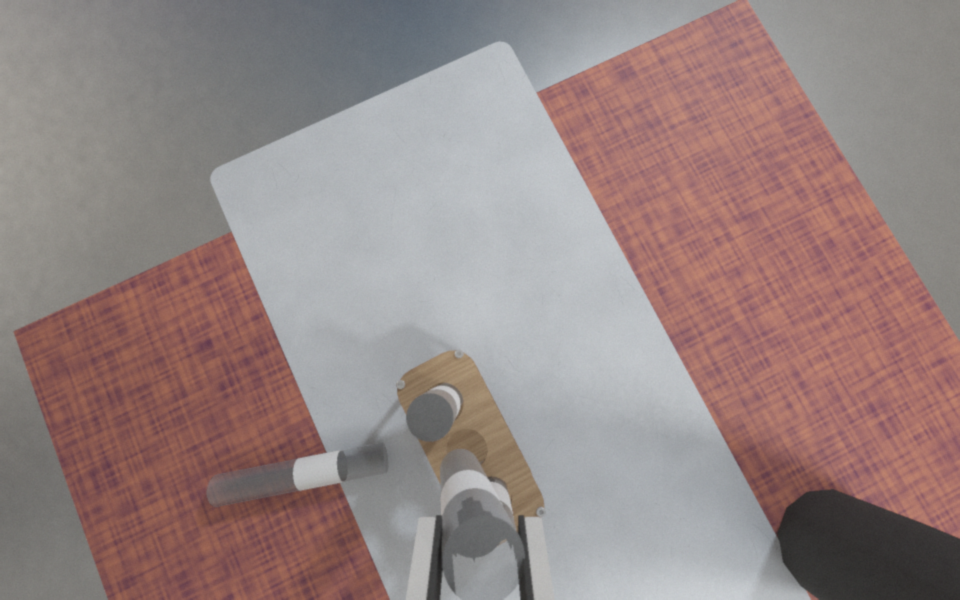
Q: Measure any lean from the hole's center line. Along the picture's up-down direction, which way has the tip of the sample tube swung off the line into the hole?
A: Downward
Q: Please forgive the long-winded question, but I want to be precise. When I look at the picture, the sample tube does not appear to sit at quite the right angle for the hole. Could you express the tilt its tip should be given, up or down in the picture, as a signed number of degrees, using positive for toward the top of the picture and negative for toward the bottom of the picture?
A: +3°
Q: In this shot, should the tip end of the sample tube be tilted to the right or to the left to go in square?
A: It should be tilted to the right.
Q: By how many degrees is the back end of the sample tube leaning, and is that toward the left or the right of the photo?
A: 6°, toward the right.
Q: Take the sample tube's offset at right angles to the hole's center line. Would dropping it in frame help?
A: No
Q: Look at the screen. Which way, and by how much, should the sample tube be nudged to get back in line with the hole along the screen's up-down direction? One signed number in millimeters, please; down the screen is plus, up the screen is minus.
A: -5.1 mm
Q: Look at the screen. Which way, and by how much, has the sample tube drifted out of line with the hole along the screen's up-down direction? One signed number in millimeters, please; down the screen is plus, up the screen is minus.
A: +5.1 mm
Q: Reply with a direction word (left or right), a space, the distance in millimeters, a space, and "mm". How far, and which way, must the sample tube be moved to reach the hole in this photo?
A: right 2.9 mm
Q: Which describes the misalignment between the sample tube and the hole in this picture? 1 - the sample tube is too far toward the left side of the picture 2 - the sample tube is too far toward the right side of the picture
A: 1
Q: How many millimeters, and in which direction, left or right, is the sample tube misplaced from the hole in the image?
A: 2.9 mm, left
